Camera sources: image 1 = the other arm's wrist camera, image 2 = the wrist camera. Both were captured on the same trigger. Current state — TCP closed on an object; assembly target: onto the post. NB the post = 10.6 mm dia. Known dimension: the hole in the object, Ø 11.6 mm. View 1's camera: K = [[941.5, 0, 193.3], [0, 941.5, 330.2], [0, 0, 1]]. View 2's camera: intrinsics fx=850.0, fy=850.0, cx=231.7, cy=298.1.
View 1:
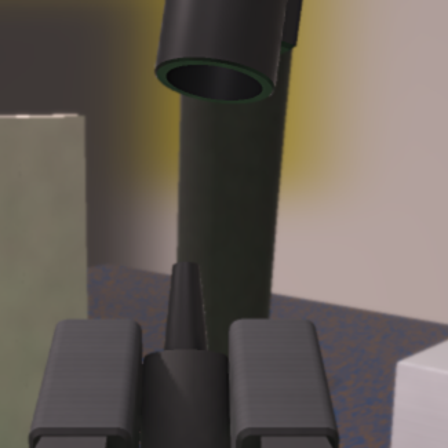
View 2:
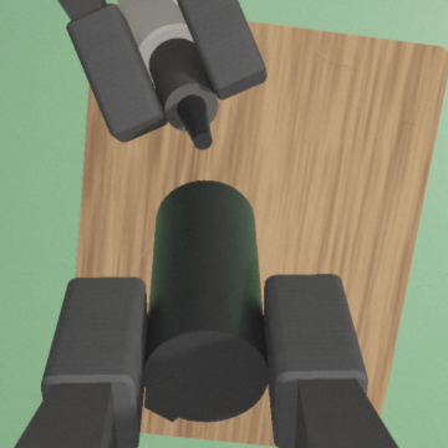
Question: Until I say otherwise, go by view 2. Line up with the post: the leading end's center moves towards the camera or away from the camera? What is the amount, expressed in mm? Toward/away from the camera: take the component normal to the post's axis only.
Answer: away, 1.5 mm

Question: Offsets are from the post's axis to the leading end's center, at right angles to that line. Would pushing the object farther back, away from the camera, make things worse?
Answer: No

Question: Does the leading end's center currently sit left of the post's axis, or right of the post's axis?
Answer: left

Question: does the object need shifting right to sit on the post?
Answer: yes

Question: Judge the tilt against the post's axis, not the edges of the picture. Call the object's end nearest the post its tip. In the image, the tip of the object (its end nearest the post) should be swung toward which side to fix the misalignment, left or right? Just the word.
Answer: left

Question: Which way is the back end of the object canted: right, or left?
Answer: It's canted left.

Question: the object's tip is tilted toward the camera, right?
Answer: no

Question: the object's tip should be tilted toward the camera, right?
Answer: yes
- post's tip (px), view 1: (185, 265)
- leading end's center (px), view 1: (214, 83)
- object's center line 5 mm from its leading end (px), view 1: (220, 43)
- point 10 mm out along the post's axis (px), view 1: (186, 184)
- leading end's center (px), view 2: (205, 222)
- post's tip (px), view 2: (203, 141)
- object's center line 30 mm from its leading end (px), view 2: (206, 360)
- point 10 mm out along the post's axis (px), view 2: (214, 175)
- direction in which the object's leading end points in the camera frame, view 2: [-0.03, -0.62, 0.79]
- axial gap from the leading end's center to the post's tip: 22.1 mm
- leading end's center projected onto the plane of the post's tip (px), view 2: (180, 141)
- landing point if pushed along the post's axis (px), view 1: (215, 261)

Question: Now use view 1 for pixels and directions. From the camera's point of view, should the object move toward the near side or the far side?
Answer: Toward the far side.

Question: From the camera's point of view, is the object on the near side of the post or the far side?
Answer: The near side.
